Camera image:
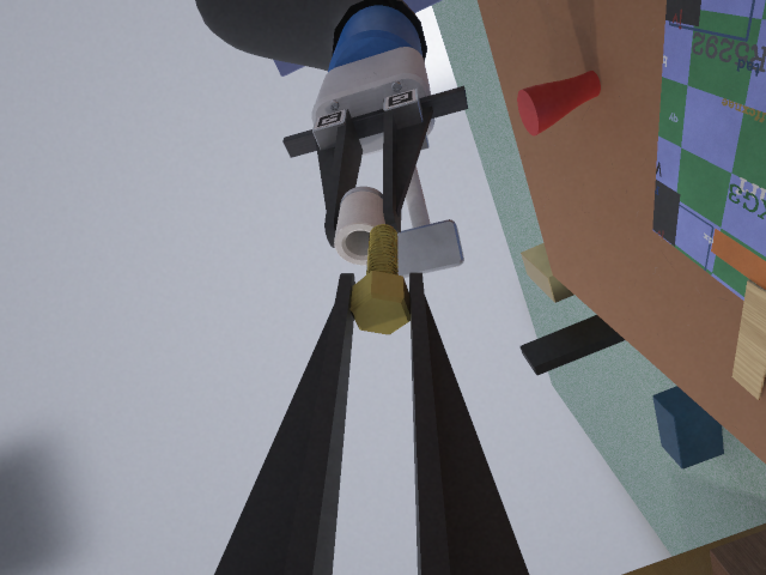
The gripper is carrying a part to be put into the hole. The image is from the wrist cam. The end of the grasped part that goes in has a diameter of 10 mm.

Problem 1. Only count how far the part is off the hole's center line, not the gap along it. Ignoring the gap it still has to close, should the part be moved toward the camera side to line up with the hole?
No
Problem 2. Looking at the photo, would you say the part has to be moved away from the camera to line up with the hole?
Yes
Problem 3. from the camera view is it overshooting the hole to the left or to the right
to the right
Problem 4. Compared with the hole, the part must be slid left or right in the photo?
Left
